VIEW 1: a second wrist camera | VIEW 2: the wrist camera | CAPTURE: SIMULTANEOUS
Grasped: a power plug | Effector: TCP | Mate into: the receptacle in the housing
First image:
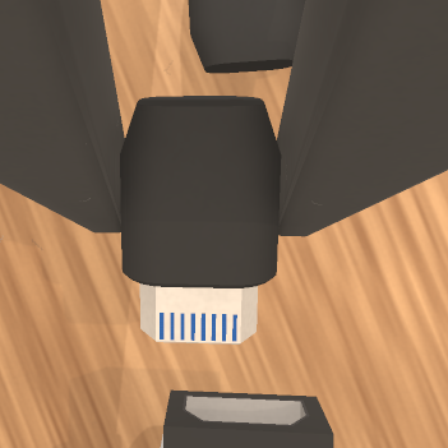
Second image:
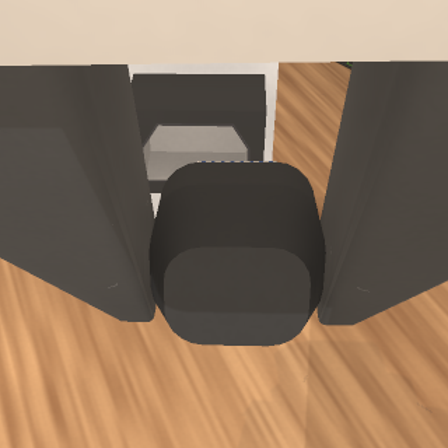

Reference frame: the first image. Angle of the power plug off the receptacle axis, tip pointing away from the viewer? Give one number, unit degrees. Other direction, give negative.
11.8
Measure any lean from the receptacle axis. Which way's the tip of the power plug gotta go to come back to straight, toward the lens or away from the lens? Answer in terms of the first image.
Toward
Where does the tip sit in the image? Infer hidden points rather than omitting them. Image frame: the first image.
[198, 329]
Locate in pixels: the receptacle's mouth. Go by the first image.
[244, 410]
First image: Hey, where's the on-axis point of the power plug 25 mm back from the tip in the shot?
[199, 133]
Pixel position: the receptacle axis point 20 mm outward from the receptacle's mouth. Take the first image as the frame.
[247, 253]
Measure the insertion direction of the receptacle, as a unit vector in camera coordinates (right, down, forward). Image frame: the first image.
[-0.01, 1.00, 0.03]
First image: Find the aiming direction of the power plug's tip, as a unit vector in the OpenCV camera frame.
[0.01, 0.97, 0.24]
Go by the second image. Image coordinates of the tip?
[236, 191]
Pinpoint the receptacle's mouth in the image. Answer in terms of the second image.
[195, 153]
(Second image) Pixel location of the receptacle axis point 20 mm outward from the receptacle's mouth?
[187, 236]
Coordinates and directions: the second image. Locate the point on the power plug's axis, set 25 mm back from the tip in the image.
[236, 279]
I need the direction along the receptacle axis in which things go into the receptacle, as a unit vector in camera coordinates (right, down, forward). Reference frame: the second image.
[0.07, -0.64, 0.76]
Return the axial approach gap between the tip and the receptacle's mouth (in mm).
10.3 mm
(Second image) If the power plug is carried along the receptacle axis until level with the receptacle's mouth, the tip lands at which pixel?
[237, 151]
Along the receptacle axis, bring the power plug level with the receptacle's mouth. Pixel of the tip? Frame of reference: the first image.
[197, 409]
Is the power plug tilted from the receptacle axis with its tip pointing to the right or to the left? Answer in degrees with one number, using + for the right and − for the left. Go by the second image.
0.4
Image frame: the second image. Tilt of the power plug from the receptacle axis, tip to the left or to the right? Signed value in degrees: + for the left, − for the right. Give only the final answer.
-0.4
